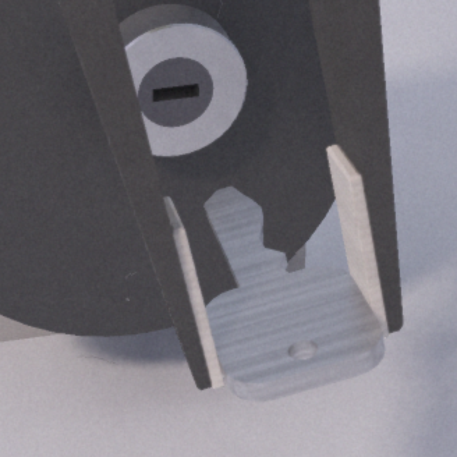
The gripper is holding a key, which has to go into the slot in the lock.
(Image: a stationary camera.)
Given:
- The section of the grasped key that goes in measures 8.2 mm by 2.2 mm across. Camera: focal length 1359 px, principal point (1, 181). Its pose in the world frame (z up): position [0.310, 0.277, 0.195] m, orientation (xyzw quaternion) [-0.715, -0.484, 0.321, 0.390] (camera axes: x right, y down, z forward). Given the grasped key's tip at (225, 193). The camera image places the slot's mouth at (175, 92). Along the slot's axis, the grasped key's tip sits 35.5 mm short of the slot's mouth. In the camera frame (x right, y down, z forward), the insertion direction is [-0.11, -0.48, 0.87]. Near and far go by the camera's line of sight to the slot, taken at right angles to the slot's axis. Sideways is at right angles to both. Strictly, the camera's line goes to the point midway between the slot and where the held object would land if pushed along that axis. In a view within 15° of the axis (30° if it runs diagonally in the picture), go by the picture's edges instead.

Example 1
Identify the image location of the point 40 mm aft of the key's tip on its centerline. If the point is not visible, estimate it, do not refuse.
(294, 337)
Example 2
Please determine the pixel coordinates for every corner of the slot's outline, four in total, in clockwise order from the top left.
(152, 89), (198, 83), (198, 96), (152, 102)
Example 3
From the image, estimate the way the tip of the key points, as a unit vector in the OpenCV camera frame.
[-0.09, -0.48, 0.87]
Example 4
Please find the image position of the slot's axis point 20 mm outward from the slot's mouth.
(201, 142)
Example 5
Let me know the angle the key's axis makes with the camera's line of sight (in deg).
32.8°
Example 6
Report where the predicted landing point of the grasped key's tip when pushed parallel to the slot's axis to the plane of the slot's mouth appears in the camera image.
(176, 100)
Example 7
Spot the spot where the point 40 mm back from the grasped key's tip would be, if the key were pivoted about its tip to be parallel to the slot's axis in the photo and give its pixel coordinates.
(300, 336)
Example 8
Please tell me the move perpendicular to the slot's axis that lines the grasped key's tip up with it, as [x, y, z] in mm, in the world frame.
[0.0, 0.0, 1.5]
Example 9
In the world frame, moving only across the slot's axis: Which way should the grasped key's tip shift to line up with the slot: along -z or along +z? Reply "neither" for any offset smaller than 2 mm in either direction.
neither
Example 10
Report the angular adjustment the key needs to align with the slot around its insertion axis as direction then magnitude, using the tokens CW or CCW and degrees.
CW 11.3
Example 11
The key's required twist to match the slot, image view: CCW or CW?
CW
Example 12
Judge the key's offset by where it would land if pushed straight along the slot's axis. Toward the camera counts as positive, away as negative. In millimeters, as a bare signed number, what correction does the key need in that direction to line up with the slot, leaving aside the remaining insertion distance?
1
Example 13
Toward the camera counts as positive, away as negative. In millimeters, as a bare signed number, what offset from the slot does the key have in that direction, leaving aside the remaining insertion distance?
-1
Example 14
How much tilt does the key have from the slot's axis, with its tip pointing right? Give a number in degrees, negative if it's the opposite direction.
1.1
